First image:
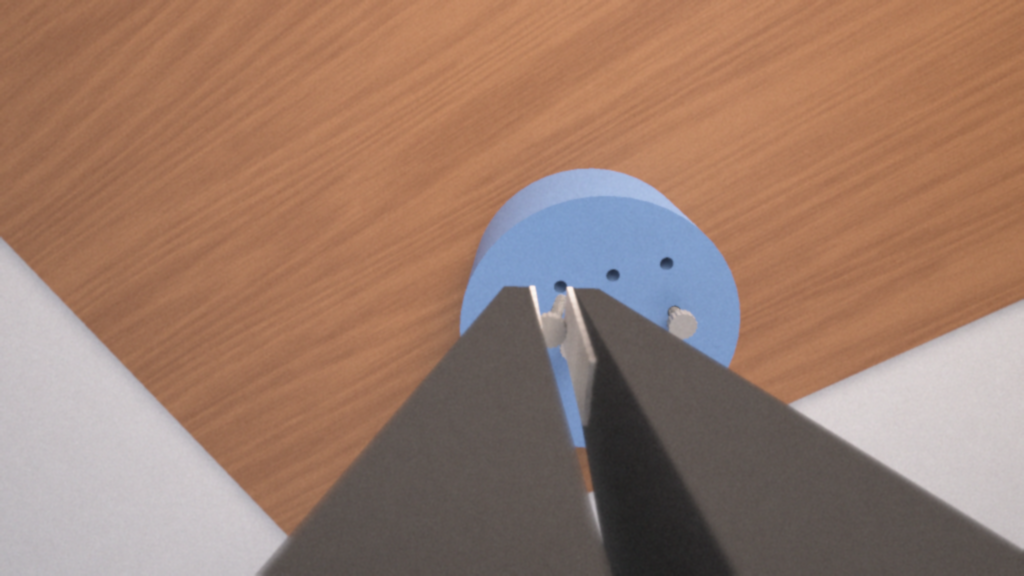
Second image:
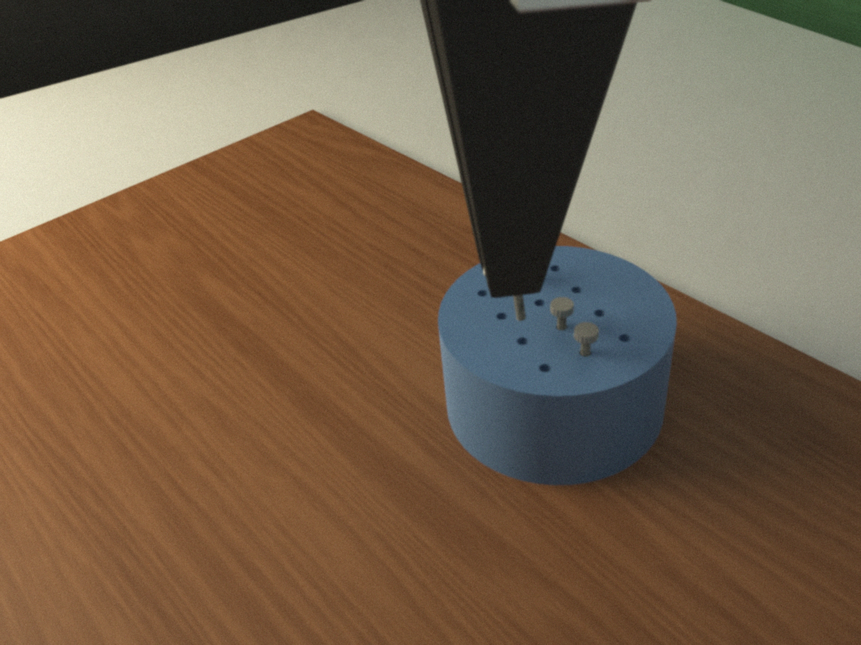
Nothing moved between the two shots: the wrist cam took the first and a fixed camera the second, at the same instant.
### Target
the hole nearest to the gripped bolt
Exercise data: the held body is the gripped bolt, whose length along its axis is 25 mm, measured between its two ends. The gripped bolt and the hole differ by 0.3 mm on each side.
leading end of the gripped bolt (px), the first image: (561, 299)
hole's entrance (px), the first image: (560, 286)
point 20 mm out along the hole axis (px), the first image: (565, 318)
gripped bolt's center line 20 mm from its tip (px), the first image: (551, 325)
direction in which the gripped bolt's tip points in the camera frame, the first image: [0.19, -0.25, 0.95]
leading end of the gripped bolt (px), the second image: (521, 317)
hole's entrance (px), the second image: (522, 341)
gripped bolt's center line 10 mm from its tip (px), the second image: (518, 296)
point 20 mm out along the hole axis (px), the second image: (521, 290)
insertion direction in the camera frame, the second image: [0.09, 0.77, 0.64]
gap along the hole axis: 9.8 mm
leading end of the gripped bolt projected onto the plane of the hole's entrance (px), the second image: (521, 341)
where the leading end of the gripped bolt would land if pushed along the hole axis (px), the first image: (559, 285)
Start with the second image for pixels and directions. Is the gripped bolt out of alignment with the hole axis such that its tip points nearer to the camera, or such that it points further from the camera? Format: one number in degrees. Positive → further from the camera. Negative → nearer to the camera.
11
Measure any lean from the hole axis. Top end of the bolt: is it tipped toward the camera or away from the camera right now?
toward
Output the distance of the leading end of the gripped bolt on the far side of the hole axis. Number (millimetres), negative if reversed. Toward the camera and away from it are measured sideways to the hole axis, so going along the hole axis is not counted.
-0.4
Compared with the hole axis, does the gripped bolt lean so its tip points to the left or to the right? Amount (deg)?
right, 4°
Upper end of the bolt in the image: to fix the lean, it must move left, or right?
right
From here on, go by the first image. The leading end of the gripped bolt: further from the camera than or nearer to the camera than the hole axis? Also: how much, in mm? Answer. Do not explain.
nearer, 0.4 mm
